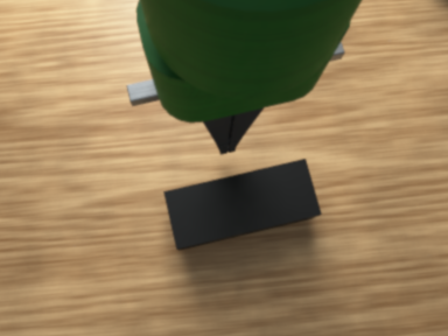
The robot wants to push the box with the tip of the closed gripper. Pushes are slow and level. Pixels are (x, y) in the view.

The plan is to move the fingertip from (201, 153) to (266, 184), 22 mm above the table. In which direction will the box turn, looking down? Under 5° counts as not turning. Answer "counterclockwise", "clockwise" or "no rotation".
clockwise
